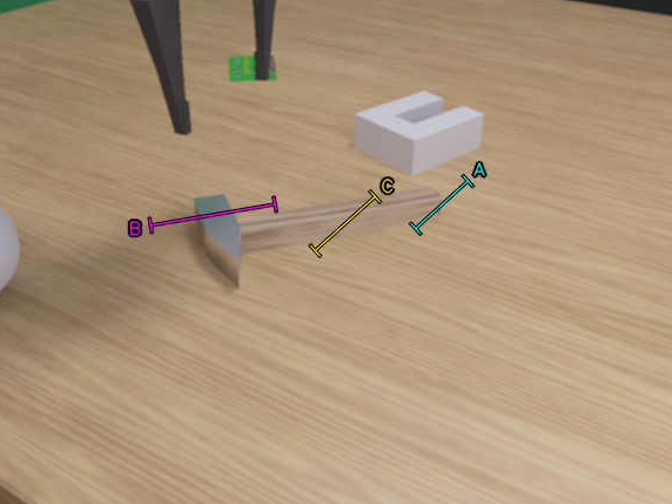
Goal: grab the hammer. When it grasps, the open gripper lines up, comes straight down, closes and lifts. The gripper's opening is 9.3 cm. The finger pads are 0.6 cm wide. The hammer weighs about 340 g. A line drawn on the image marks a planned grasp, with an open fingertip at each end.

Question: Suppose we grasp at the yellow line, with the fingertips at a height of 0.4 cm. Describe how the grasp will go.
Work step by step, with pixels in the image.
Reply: Open fingertips: (315, 250) and (375, 196)
Way in: clear.
The fingers overlap it by 1.3 cm from their tips.
Width at the pads: 4.1 cm
Once gripped, the pads press on it about 20° from head-on.
Weight: about 340 g
Center of mass: (233, 232), 8.5 cm horizontally from the middle of where it's gripped
That's more twist than the pads can resist.
Answer: It swings in the fingers, since they grip too far from its center of mass.
